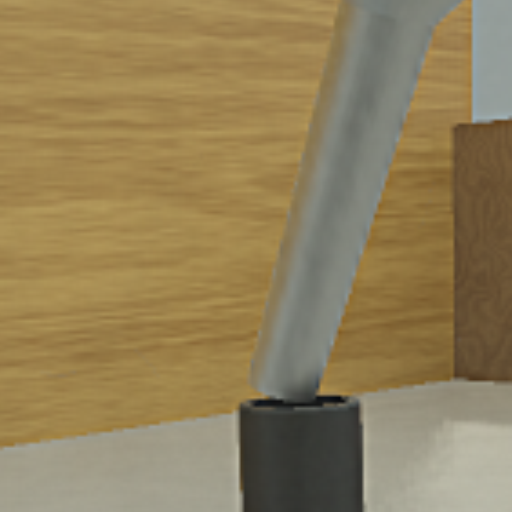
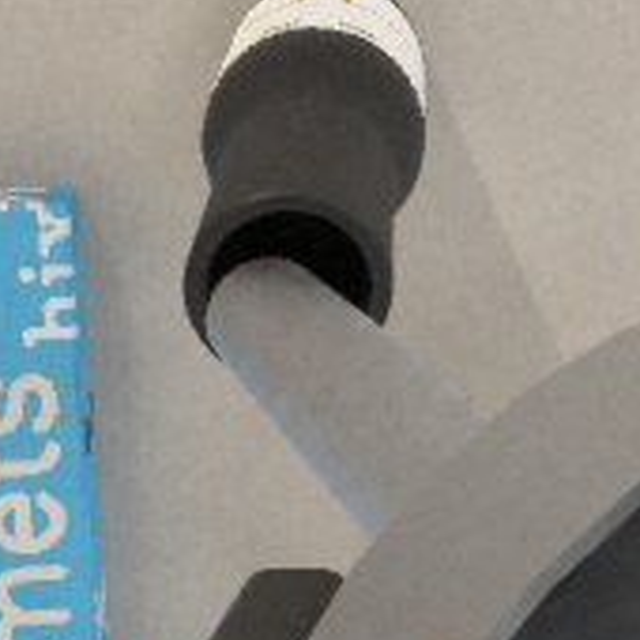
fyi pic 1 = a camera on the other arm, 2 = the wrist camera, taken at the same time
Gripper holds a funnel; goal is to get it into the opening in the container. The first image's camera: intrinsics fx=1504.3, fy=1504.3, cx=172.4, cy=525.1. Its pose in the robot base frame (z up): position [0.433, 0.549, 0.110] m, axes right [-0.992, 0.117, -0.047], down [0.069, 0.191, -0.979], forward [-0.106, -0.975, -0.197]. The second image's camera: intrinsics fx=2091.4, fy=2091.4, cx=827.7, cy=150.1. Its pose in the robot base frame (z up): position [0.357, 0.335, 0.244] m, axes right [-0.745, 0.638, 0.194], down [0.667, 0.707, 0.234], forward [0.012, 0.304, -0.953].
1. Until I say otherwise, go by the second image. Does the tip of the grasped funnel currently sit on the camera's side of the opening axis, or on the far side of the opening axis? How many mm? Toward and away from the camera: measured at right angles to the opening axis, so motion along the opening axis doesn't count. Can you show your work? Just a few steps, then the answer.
The second image: tip at (265,314), opening at (288,288)
The first image: tip at (281,388), opening at (299,401)
Let g be the gap along the axis, d the offset away from the second image's camera, and s the offset to the right in the second image
s ≈ -1.3 mm
In the second image it looks 2.2 mm out along the axis: 0.3 g + 0.95 d + 0.01 s = 2.2
In the first image it looks 1.7 mm out along the axis: 0.99 g - 0.09 d - 0.08 s = 1.7
Solving: g = 1.8 mm, d = 1.8 mm
Answer: Far side, 1.8 mm
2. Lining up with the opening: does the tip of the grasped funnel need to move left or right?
Right
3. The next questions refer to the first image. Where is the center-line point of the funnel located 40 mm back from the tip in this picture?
(373,63)
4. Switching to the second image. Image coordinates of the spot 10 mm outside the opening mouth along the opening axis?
(281,330)
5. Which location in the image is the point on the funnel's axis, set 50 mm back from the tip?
(540,579)
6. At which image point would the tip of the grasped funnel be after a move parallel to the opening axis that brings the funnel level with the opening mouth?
(266,307)
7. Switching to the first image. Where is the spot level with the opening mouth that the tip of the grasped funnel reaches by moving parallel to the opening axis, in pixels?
(281,402)
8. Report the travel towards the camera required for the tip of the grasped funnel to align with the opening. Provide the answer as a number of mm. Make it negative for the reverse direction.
-0.4
